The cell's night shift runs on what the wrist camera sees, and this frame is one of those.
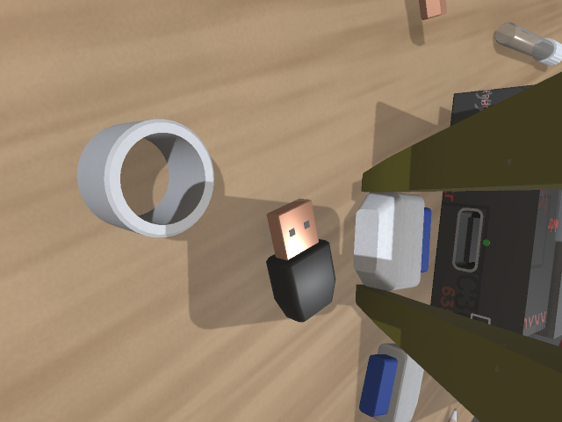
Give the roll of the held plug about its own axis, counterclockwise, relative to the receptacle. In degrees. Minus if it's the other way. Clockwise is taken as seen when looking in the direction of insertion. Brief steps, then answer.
Across its leading end, its midline runs from (418, 271) to (422, 207)
Matched to the receptacle, that would run from (417, 271) to (424, 207)
So it's rolled about 3° counterclockwise
Final answer: 3

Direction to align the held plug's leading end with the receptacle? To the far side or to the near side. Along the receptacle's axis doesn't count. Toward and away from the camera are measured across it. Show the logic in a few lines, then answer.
Leading end at (420, 239), receptacle at (467, 239)
Gap along the axis ≈ 27.0 mm
Pushed straight in, it lands at (462, 239)
Its miss has a component of 4.7 px to the far side
Scale that way ≈ 3.0 px/mm
Offset = 4.7 / 3.0 = 1.6 mm
Final answer: near side

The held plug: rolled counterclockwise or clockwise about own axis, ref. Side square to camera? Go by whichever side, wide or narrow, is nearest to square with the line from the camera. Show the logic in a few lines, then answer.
Across its leading end, its midline runs from (418, 271) to (422, 207)
Square to the camera, that would run from (422, 271) to (419, 207)
So it's rolled about 7° clockwise
Final answer: clockwise

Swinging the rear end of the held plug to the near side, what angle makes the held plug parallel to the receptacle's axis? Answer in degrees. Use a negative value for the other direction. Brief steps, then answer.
If it were straight, the held plug would be seen about 29° from end-on
It's seen about 30° from end-on
Its rear end leans 30 - 29 = 1° to the far side, so its leading end points to the near side
Final answer: 1

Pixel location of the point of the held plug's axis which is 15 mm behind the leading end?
(391, 240)

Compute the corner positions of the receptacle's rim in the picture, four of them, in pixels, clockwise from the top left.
(460, 209), (481, 211), (474, 270), (454, 266)

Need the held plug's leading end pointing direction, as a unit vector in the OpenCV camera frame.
[0.74, 0.03, 0.67]

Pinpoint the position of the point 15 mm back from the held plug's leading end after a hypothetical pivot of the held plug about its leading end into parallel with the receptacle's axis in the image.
(391, 239)

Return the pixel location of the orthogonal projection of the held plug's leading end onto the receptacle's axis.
(425, 240)

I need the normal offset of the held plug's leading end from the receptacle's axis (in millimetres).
1.6 mm
